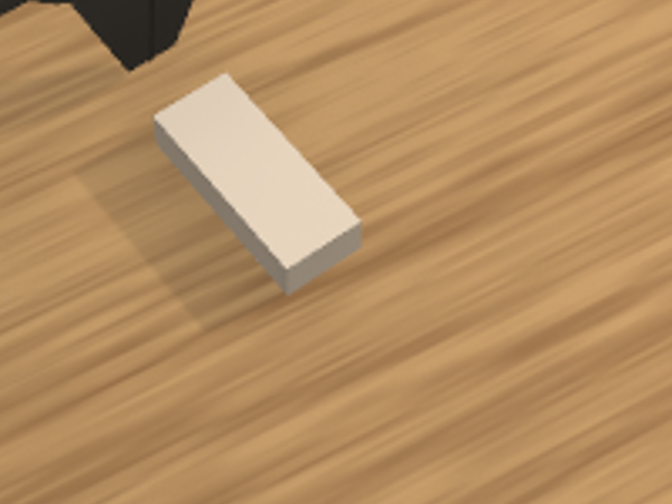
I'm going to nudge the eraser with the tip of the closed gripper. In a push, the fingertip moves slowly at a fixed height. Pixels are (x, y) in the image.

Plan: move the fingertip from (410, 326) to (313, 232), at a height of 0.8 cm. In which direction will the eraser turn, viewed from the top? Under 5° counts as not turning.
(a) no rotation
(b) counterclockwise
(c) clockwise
a
